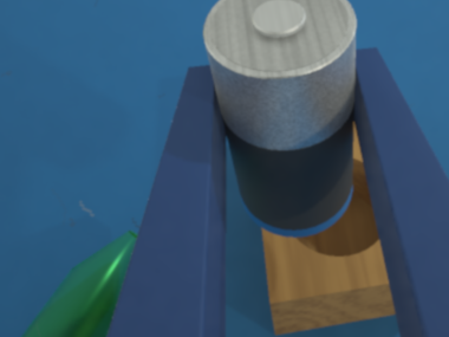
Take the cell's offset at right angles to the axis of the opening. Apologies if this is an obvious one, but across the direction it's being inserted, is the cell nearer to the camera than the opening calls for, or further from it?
nearer
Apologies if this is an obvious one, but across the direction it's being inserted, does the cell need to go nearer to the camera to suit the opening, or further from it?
further
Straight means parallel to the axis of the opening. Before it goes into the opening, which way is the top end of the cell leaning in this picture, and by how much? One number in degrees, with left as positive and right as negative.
1.7°
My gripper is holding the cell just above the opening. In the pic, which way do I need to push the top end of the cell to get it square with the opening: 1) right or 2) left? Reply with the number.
1
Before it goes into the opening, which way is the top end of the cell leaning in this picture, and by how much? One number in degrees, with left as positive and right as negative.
1.7°
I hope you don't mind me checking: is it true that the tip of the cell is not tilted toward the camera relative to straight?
No
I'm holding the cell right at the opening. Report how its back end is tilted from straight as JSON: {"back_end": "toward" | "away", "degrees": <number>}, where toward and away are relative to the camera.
{"back_end": "away", "degrees": 1.9}
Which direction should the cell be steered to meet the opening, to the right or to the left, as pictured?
It should be steered to the right.
